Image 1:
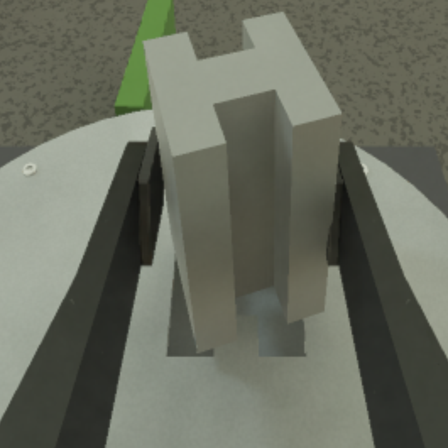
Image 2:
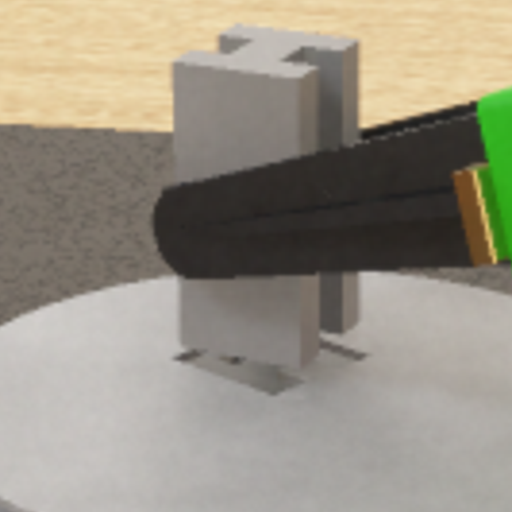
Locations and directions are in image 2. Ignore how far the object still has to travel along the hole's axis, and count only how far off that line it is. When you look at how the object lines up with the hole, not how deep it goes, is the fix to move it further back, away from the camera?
No
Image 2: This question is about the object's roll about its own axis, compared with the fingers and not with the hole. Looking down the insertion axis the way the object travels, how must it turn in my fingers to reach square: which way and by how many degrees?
Clockwise, 17 degrees
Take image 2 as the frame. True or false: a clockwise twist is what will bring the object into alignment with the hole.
True
